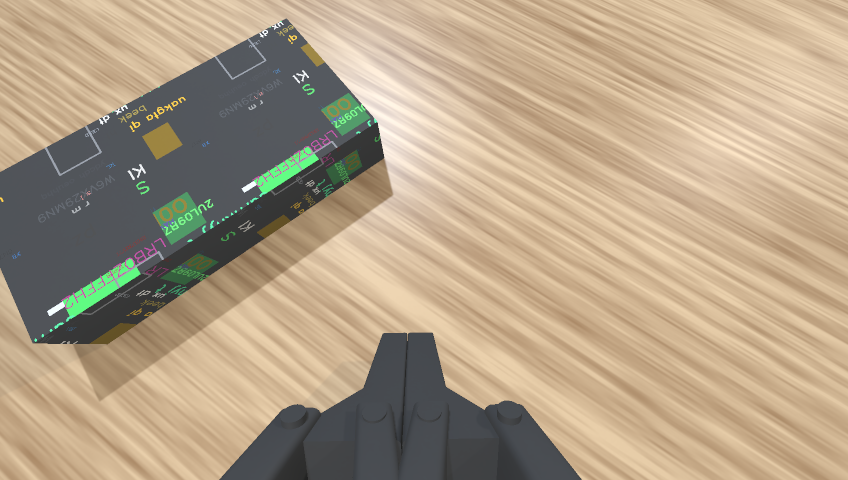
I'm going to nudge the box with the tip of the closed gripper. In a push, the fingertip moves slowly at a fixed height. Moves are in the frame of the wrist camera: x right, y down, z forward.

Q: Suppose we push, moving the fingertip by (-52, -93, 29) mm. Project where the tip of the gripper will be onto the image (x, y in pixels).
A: (274, 81)

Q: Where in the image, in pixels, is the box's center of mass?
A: (202, 171)

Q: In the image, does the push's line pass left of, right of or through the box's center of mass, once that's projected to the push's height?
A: Right of it

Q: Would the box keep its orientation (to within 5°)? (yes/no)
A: no

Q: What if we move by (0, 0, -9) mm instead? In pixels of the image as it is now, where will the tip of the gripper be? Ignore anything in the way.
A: (406, 368)
